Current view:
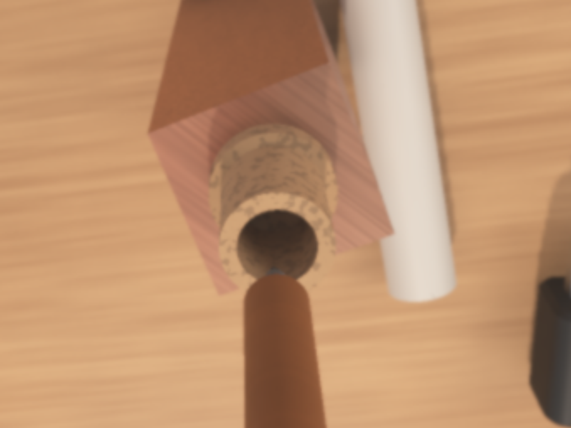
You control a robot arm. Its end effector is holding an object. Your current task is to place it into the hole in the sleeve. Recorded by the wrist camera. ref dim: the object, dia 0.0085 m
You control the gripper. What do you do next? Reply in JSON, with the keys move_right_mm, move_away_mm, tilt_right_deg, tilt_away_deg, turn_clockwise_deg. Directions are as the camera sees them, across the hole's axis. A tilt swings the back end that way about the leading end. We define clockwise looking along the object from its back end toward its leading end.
{"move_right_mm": 0.7, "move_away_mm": -0.4, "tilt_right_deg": 0, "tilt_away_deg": 0, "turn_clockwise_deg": 0}
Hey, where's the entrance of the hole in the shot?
(277, 247)
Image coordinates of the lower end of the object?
(274, 269)
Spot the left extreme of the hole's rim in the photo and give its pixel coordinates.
(236, 250)
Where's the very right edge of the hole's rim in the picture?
(318, 244)
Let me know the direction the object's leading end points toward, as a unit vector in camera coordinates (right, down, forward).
[0.09, -0.35, 0.93]
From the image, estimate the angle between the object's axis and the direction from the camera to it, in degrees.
23.4°
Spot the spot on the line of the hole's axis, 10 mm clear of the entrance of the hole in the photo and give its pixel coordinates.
(279, 275)
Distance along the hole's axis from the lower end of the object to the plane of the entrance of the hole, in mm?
7 mm
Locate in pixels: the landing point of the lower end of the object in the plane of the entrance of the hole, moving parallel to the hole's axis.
(272, 250)
